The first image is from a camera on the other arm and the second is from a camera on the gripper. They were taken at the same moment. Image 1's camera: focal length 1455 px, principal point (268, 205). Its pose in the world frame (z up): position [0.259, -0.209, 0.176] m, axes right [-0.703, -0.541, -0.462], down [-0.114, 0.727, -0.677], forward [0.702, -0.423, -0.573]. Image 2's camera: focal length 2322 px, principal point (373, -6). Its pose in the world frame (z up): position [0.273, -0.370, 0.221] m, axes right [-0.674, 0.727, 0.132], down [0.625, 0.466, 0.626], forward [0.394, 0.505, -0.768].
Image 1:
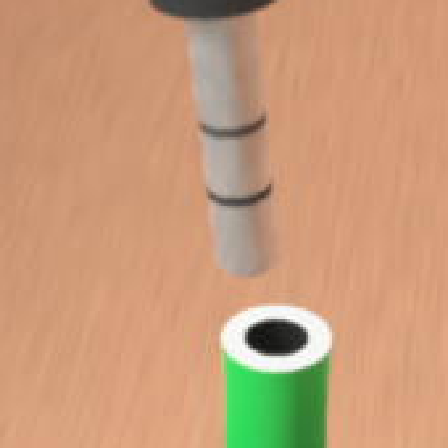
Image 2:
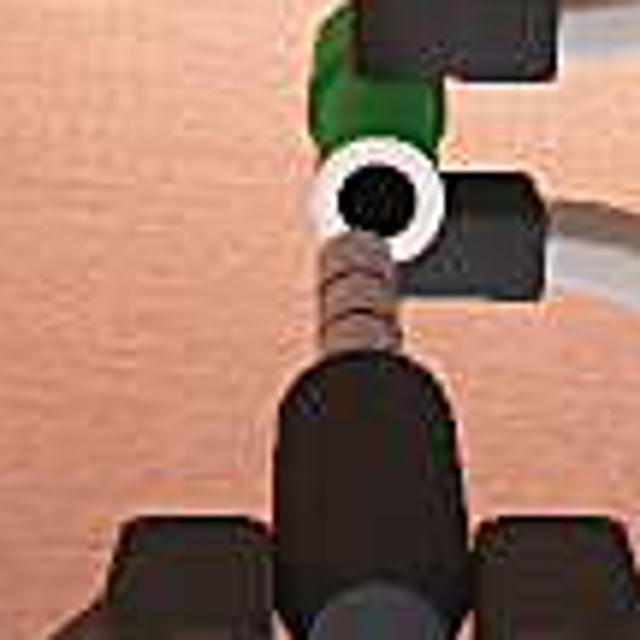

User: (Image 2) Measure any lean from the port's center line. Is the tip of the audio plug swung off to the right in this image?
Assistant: No.
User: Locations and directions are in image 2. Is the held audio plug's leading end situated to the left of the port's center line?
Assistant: Yes
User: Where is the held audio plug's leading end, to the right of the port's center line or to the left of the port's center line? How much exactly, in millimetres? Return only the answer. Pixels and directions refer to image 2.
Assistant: 1.8 mm left
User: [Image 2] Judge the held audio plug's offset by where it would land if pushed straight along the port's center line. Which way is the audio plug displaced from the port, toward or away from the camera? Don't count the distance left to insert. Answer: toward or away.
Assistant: away
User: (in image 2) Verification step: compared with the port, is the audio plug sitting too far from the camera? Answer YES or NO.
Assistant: YES
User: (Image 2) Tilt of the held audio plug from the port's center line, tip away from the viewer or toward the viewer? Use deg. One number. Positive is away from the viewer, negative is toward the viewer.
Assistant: -5
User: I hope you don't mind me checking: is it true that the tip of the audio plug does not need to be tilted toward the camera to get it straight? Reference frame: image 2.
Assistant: Yes
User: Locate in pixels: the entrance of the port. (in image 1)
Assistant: (276, 337)
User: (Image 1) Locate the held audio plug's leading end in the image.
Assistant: (248, 264)
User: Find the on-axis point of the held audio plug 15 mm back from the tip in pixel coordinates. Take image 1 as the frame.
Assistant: (234, 135)
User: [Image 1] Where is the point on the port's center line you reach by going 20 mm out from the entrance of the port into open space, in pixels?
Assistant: (278, 166)
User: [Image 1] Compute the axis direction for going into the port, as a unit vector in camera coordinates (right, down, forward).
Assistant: [-0.01, 0.86, 0.52]
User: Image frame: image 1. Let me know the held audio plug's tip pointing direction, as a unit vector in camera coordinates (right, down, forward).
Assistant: [0.09, 0.84, 0.54]
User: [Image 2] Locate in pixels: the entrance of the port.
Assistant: (377, 201)
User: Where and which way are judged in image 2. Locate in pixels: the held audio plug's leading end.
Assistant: (355, 261)
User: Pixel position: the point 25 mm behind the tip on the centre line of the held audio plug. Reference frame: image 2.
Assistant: (363, 398)
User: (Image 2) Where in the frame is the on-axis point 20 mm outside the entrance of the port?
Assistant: (378, 274)
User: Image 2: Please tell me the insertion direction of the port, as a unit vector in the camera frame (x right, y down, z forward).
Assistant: [0.00, -0.19, 0.98]
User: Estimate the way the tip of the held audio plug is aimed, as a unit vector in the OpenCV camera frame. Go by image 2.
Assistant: [-0.03, -0.28, 0.96]
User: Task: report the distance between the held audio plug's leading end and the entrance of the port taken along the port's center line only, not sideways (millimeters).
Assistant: 7.6
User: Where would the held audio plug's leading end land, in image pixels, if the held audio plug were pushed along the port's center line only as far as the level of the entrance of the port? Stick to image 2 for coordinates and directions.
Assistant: (355, 234)
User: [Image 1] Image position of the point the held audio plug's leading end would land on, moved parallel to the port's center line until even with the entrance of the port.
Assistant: (248, 327)
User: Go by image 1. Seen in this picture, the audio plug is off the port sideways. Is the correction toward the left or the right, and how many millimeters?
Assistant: Toward the right, 2.9 mm
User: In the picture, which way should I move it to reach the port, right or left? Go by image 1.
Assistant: right
